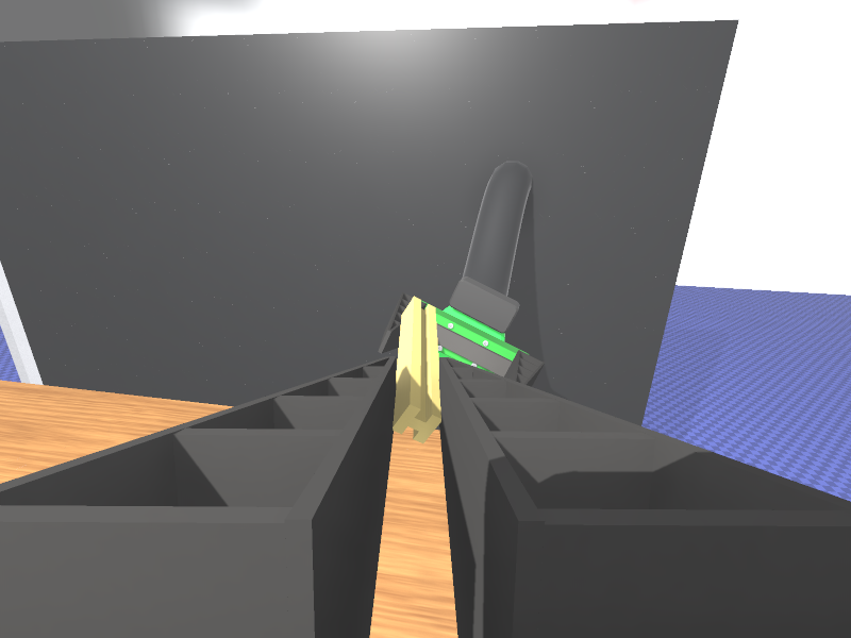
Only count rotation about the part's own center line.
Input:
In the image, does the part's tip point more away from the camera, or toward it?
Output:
Away
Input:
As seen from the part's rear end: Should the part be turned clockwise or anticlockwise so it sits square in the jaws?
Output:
Anticlockwise
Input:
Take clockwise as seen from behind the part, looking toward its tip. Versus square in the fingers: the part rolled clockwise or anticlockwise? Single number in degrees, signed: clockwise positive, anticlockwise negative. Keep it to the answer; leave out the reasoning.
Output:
+30
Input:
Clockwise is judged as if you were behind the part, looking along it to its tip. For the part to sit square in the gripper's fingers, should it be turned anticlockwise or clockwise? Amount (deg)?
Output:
Anticlockwise, 30°
